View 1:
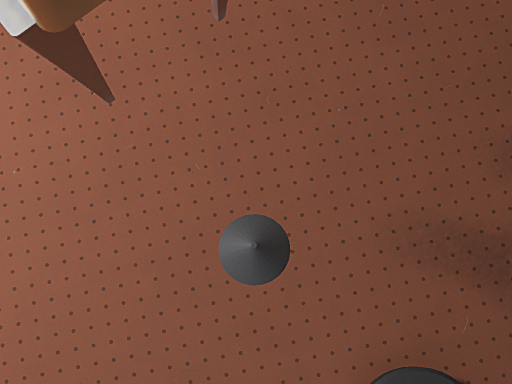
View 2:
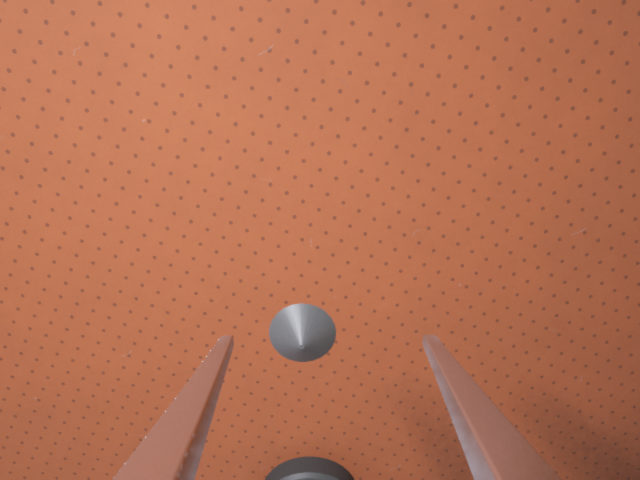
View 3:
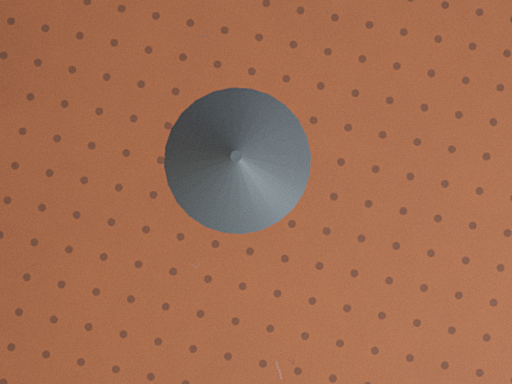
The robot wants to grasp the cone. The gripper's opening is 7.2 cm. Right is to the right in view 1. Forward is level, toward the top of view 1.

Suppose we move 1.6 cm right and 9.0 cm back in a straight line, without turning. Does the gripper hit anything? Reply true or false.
false
